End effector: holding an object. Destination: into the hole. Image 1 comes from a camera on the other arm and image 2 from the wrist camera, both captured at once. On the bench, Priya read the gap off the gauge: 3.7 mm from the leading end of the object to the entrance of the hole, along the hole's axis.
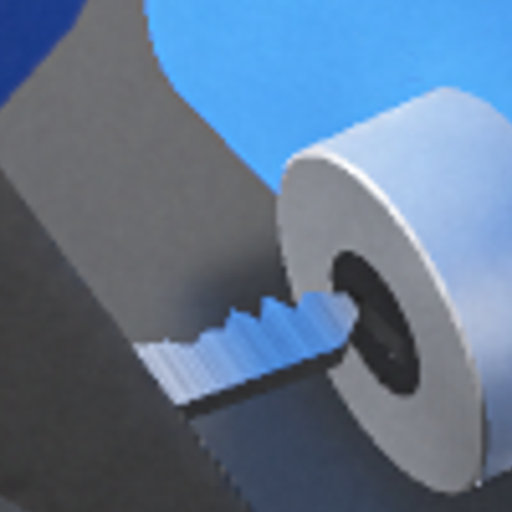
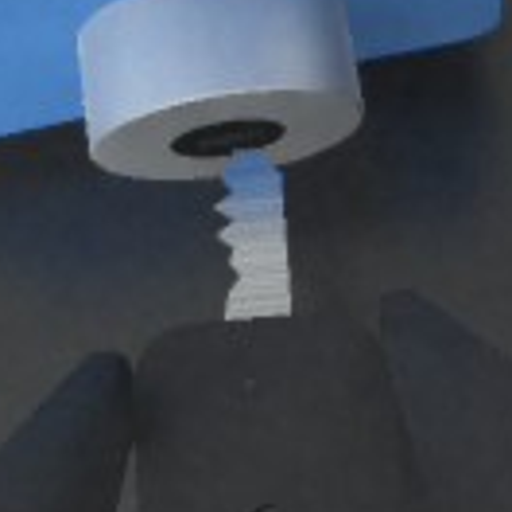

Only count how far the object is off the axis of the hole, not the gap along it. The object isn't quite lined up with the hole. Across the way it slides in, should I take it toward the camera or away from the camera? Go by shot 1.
away
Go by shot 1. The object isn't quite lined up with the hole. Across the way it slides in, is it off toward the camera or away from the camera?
toward
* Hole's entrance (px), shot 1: (375, 324)
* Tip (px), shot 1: (352, 313)
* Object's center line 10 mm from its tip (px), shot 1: (243, 352)
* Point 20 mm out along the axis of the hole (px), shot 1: (170, 425)
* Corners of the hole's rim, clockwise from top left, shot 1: (348, 283), (401, 339), (402, 364), (349, 309)
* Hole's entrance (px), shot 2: (228, 139)
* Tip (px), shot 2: (245, 153)
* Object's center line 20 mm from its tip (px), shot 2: (257, 334)
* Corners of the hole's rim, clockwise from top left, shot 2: (190, 142), (260, 128), (264, 135), (196, 149)
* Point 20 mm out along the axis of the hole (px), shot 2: (254, 311)
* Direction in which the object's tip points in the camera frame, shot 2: [-0.07, -0.95, 0.32]
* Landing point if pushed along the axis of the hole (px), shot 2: (240, 122)
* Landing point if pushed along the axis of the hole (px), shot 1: (389, 295)
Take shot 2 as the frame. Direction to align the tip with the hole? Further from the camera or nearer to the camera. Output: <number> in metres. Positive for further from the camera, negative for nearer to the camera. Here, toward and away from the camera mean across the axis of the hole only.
0.0056
